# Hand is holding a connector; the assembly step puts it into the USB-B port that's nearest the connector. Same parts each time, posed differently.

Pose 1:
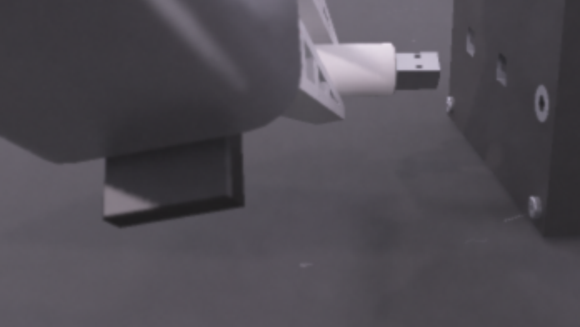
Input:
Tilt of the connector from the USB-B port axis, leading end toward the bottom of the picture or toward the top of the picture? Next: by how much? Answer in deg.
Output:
down, 0.3°

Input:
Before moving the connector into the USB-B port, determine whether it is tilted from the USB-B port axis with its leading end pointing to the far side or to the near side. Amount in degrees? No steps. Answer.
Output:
near side, 1.6°

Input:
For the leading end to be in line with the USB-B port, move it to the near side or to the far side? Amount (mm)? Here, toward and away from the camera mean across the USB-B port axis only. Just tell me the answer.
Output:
far side, 0.2 mm

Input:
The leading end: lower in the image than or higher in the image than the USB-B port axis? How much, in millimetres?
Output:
higher, 0.2 mm

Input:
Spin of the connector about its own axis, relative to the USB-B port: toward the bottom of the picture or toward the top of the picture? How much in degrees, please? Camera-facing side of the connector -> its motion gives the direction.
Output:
down, 38.4°

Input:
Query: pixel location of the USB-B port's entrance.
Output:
(501, 68)

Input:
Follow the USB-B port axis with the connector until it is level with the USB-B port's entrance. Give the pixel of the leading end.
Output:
(502, 68)

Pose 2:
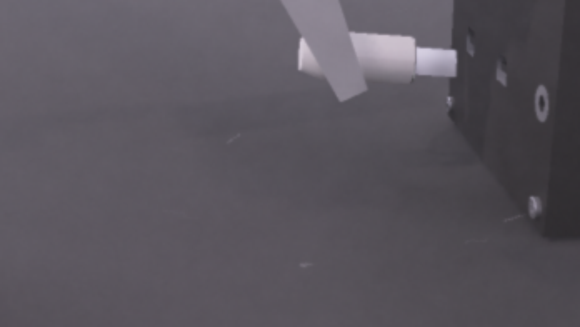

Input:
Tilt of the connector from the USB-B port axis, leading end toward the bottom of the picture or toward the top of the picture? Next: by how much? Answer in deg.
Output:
down, 4.6°

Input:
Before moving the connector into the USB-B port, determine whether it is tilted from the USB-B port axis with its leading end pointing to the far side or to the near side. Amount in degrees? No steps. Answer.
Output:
far side, 0.4°

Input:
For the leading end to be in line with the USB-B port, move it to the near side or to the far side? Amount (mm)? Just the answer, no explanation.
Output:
near side, 7.2 mm

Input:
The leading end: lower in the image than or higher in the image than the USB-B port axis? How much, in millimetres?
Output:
higher, 1.5 mm

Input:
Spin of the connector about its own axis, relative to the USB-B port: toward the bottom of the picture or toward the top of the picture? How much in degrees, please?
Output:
up, 16.1°

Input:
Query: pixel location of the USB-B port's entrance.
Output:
(501, 68)

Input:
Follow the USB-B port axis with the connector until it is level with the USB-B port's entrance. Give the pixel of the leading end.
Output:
(494, 63)

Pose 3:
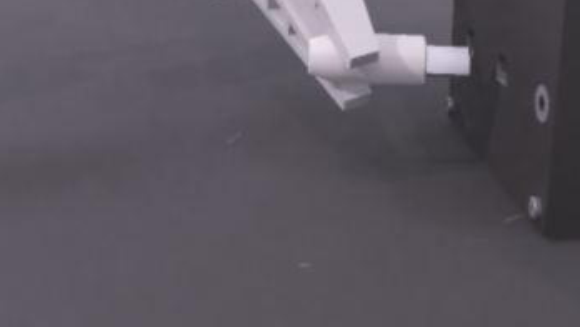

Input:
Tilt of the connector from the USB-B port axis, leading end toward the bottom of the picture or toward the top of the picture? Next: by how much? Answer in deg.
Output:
down, 3.1°

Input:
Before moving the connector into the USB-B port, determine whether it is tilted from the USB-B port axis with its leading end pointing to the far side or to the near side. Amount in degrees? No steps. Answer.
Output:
near side, 2.9°

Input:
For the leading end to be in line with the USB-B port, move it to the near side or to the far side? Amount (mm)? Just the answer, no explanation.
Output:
far side, 0.4 mm

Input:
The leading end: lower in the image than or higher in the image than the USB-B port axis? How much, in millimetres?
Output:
higher, 1.8 mm

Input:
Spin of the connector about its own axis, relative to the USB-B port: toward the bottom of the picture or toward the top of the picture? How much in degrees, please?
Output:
up, 22.0°

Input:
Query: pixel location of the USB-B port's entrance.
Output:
(501, 68)

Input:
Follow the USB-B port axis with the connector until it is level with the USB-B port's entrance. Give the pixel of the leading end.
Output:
(502, 62)

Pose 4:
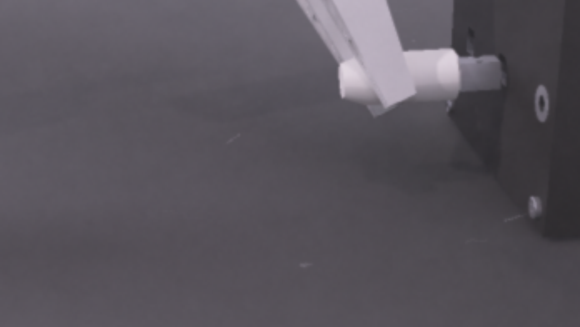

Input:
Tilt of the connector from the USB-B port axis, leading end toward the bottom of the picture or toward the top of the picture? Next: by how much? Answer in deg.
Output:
up, 2.3°

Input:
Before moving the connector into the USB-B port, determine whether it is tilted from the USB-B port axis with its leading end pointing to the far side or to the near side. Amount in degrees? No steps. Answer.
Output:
near side, 0.7°

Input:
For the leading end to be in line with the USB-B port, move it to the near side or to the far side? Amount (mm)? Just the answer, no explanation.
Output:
far side, 3.5 mm

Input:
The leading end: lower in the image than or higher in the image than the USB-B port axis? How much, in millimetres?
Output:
lower, 0.7 mm

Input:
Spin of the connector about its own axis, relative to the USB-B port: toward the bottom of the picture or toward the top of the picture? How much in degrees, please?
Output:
down, 1.8°

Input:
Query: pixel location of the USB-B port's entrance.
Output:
(501, 68)

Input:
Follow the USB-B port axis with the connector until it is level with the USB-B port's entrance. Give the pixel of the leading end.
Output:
(505, 71)

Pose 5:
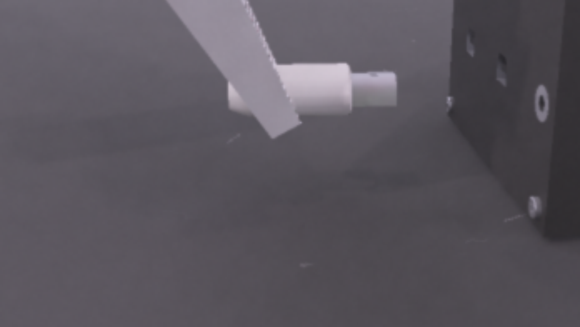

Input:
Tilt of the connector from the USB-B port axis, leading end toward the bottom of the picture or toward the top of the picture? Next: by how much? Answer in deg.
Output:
up, 0.1°

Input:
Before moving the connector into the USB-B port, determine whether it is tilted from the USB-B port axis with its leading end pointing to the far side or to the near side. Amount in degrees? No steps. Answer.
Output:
near side, 2.5°

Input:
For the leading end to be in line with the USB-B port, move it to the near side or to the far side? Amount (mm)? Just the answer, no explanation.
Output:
far side, 4.8 mm

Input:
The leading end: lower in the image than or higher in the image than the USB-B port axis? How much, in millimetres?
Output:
lower, 4.6 mm

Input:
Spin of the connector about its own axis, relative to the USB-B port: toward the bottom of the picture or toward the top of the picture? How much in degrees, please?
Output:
up, 3.8°

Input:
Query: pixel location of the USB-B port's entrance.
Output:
(501, 68)

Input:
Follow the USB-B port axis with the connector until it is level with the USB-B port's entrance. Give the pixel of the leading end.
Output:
(507, 85)
